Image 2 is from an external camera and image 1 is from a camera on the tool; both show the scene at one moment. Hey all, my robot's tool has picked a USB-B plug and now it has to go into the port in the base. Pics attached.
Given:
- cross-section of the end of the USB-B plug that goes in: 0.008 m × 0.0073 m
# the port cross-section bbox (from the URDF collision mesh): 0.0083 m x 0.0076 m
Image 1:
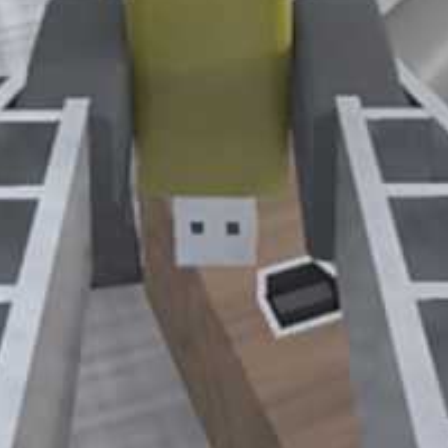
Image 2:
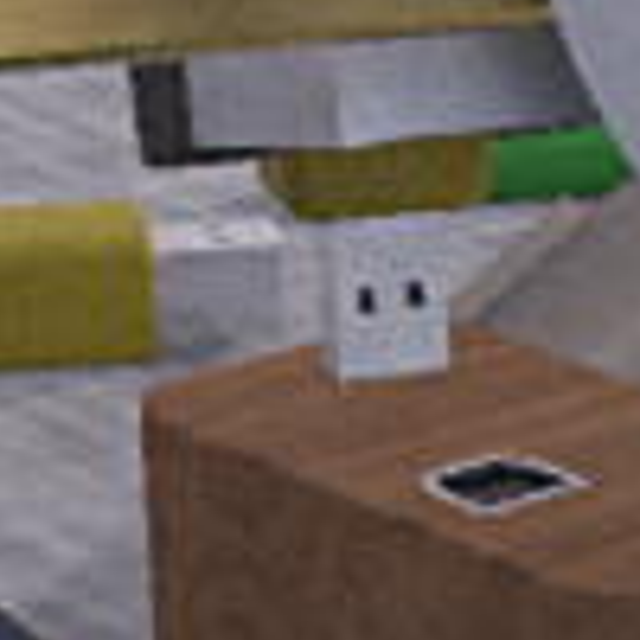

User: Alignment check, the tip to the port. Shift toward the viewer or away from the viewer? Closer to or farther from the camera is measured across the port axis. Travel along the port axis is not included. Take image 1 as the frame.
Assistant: Away

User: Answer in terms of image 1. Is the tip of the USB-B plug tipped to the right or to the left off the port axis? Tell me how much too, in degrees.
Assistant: 0°

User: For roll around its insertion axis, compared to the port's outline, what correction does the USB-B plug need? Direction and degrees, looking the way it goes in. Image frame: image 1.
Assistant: Counterclockwise 22°

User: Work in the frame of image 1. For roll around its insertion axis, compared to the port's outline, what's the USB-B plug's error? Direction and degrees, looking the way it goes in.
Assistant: Clockwise 22°

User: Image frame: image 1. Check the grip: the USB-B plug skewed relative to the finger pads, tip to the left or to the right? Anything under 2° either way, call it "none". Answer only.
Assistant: none

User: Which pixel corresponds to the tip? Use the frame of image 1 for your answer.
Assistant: (217, 240)

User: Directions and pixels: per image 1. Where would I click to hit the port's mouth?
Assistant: (302, 292)

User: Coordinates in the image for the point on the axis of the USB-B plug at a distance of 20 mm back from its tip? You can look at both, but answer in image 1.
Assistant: (213, 96)

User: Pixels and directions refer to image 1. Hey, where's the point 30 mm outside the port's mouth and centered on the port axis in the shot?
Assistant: (306, 86)

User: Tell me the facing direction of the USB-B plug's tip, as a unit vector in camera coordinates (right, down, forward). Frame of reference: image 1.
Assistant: [0.02, 0.81, 0.59]

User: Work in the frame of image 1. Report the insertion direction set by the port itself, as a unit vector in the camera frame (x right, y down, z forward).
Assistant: [0.02, 0.81, 0.59]

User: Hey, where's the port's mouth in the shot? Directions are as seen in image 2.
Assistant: (496, 482)

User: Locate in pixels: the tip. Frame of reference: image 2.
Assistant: (380, 361)

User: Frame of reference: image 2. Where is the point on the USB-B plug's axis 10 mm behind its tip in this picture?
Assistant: (374, 222)

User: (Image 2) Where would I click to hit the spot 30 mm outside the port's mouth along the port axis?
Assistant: (484, 66)

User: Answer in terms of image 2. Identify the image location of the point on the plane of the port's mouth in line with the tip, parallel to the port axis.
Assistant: (385, 506)

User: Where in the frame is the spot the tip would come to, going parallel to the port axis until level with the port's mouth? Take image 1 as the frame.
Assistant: (219, 307)
